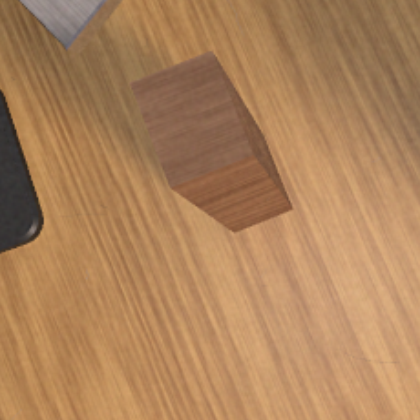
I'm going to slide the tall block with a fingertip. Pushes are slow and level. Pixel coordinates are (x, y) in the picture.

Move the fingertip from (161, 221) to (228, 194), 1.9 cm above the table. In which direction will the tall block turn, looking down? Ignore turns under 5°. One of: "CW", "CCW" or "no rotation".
CCW

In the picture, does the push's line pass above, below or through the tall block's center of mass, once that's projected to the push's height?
Below it

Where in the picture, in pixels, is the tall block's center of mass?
(225, 156)

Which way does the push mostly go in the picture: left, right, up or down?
right
